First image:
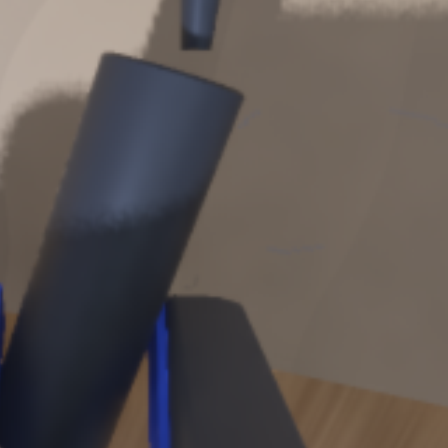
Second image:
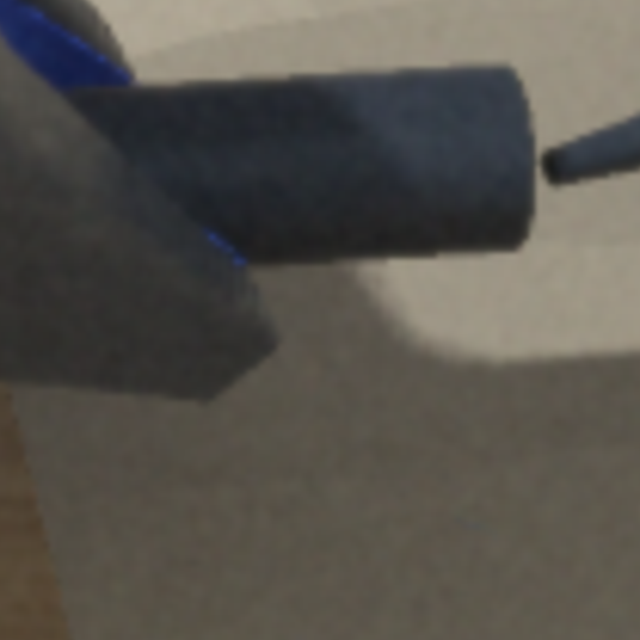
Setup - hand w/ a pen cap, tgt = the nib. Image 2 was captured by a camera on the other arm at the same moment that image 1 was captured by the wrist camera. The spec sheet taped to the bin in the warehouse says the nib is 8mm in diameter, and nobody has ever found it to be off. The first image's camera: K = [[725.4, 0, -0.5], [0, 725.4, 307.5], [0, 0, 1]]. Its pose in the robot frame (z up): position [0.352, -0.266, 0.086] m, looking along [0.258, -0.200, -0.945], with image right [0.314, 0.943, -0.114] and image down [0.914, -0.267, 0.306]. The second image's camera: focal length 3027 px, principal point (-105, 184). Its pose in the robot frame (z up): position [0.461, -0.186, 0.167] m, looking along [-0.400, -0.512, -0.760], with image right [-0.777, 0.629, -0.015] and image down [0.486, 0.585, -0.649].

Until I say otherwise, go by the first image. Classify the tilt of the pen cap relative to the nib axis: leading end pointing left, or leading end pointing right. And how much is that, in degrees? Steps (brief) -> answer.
Leading end at (173, 72)
30 mm back along its center line: (58, 396)
If it were straight, that would be at (145, 411)
The difference has a component of 86.8 px left
At about 10.83 px/mm, that's 86.8 / 10.83 = 8.0 mm
Its tail end leans asin(8.0 / 30) = 15° that way, so its leading end points right
So: right, 15 degrees
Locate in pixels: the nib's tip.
(195, 50)
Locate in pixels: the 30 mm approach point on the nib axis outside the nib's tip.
(164, 395)
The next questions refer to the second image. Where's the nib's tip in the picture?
(549, 169)
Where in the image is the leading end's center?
(513, 157)
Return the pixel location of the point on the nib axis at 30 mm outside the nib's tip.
(105, 301)
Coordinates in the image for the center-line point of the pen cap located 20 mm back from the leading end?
(196, 176)
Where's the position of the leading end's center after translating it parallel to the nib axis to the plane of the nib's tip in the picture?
(537, 150)
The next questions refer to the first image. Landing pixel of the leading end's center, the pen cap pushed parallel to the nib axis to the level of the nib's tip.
(175, 49)
